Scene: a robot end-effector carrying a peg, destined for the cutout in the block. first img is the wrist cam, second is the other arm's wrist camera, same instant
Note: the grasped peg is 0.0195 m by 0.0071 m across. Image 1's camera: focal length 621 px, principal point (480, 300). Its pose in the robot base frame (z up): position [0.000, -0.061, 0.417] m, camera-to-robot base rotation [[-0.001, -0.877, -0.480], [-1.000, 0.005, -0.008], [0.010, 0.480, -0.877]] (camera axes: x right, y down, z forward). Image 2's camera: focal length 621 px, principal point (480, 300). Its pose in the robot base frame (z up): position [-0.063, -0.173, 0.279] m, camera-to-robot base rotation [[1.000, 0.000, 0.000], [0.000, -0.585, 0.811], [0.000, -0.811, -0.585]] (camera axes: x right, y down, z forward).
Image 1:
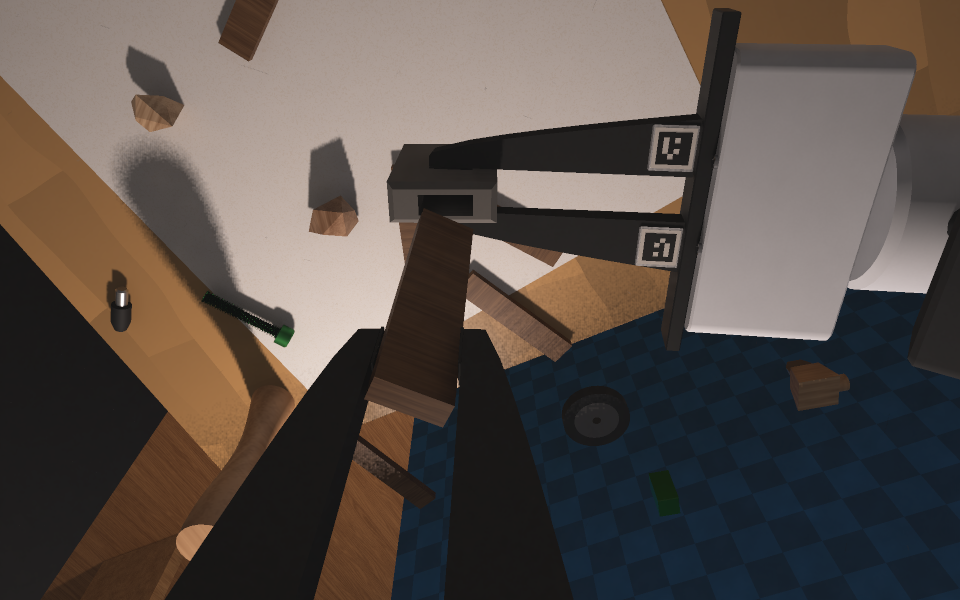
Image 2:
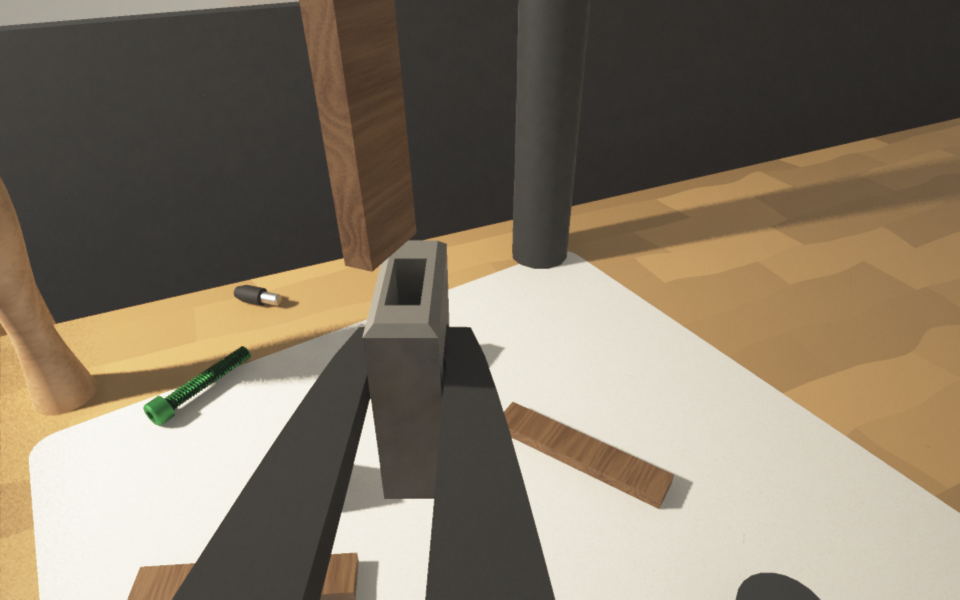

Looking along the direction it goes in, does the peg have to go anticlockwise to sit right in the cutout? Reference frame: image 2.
Yes

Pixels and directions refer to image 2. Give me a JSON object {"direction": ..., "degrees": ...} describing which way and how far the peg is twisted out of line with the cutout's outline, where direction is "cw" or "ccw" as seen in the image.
{"direction": "cw", "degrees": 24}

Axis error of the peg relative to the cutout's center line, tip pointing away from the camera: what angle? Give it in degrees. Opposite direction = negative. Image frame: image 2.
-1

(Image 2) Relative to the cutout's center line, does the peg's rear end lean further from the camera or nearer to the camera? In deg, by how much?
1° further

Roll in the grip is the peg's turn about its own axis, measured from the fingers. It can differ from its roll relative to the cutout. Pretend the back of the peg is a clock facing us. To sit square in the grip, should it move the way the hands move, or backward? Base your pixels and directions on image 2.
It should move backward, 24°.

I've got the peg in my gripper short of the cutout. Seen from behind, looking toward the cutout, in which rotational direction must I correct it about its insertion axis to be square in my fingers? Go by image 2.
Counter-clockwise

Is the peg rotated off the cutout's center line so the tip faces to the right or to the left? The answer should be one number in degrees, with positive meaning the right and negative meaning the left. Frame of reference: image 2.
2

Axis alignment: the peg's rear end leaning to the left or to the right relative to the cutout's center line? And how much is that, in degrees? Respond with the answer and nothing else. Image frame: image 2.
2° left

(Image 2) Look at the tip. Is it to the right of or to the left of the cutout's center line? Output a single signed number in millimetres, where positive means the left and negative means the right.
5.0

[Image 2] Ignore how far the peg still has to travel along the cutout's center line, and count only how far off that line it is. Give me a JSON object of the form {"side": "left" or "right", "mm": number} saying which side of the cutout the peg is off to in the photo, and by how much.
{"side": "left", "mm": 5.0}

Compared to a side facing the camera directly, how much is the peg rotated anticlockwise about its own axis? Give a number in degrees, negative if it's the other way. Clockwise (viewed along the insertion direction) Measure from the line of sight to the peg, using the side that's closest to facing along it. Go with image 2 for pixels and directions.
-35
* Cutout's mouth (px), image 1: (445, 205)
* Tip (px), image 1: (445, 226)
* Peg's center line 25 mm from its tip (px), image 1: (438, 257)
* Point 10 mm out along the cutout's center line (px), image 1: (443, 215)
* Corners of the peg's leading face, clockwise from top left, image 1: (423, 208), (473, 229), (465, 245), (416, 224)
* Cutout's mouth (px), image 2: (406, 280)
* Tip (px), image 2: (382, 248)
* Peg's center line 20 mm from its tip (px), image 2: (371, 165)
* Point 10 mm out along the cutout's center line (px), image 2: (403, 243)
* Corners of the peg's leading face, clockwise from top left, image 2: (345, 265), (391, 228), (416, 233), (372, 271)
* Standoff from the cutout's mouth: 8.9 mm
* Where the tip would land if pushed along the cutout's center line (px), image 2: (385, 281)
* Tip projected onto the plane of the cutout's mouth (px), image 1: (446, 218)

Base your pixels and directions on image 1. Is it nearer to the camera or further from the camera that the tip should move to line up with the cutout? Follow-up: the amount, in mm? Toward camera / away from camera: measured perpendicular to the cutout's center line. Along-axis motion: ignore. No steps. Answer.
4.9 mm nearer

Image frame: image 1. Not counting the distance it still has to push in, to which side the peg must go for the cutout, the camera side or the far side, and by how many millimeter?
To the camera side, 4.9 mm.
